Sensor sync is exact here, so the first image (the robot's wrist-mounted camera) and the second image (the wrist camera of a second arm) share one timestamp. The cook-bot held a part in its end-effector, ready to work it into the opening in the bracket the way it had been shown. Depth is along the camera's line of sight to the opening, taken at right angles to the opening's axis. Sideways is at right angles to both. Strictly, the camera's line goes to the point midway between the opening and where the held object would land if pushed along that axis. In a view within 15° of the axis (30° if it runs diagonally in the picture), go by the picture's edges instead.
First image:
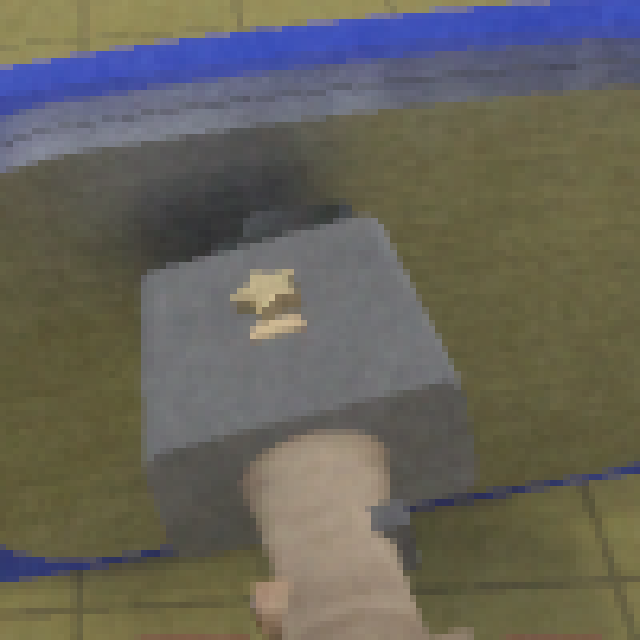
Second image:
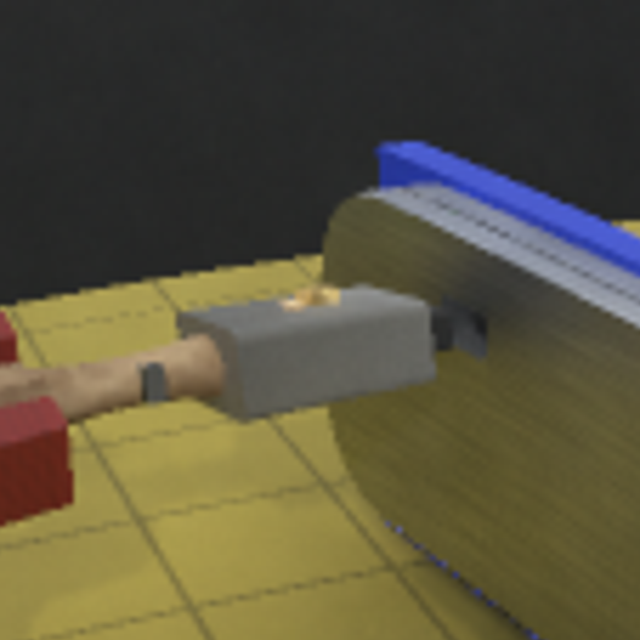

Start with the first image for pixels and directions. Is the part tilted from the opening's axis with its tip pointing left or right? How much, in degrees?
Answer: right, 6°

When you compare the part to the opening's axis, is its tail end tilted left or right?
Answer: left
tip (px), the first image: [260, 256]
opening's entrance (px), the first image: [299, 234]
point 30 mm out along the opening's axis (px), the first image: [391, 408]
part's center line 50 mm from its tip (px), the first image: [345, 608]
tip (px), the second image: [436, 325]
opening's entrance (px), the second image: [463, 327]
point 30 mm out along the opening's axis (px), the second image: [273, 369]
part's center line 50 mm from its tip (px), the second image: [98, 388]
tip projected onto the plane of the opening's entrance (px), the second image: [446, 323]
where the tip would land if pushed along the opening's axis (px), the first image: [256, 248]

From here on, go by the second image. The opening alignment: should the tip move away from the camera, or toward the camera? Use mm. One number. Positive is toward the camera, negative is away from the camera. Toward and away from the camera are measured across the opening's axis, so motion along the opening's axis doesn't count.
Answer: 5

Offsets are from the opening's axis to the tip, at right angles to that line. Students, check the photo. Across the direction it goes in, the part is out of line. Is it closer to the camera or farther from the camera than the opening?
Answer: Farther

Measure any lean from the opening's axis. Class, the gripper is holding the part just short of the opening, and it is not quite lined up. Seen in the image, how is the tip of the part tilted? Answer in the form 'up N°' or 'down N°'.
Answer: down 2°
